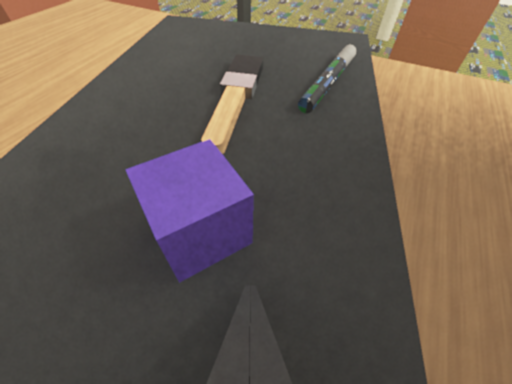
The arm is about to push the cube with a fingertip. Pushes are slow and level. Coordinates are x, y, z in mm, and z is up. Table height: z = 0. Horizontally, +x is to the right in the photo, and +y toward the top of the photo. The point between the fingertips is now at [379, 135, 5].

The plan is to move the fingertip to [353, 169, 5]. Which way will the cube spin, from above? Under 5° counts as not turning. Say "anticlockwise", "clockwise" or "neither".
neither
